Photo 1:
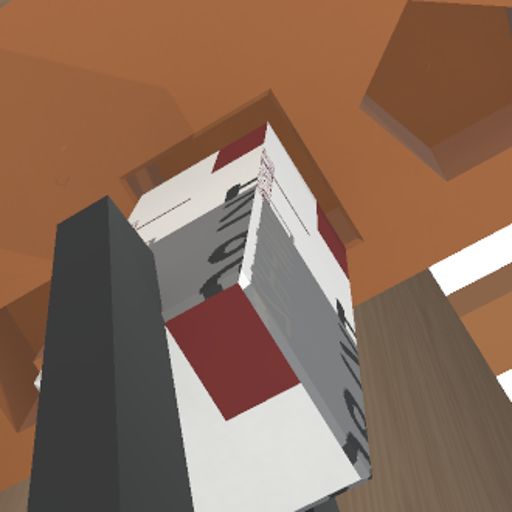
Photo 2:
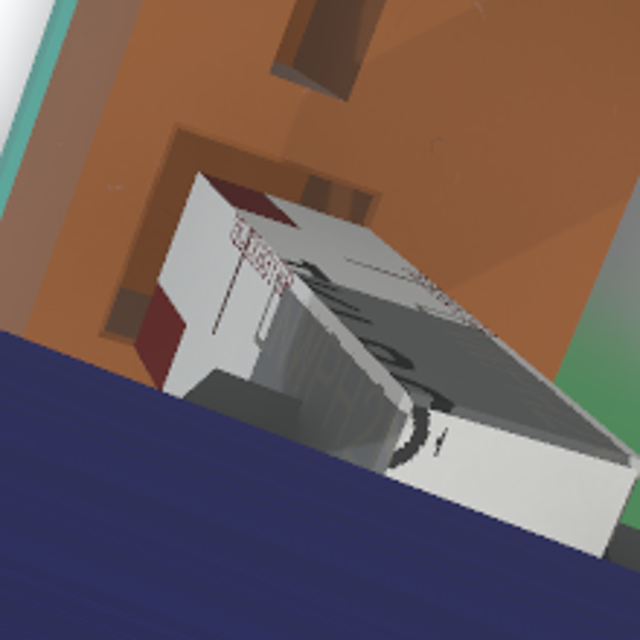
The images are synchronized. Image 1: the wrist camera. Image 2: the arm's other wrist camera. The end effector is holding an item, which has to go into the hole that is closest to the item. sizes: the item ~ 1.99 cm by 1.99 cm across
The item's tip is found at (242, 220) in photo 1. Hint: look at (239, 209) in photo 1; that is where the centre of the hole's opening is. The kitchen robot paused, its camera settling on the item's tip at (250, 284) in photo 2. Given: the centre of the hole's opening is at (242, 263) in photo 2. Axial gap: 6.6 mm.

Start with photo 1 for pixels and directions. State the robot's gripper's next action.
It's lined up and straight, so push it straight in.
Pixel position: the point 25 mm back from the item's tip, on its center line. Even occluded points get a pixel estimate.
(231, 272)
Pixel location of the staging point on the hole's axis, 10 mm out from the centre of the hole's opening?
(235, 227)
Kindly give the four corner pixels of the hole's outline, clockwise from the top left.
(124, 180), (268, 95), (357, 239), (211, 318)
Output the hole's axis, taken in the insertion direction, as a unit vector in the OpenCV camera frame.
[0.20, -0.20, 0.96]
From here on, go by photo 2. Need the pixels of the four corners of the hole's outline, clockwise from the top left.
(179, 129), (375, 196), (300, 388), (104, 332)
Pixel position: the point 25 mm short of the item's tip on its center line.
(311, 357)
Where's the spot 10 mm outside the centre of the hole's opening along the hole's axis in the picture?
(263, 288)
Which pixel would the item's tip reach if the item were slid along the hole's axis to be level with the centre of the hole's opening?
(237, 268)
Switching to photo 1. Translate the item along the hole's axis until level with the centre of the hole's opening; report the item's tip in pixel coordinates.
(245, 208)
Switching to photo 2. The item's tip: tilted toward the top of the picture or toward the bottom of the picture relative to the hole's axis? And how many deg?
0°
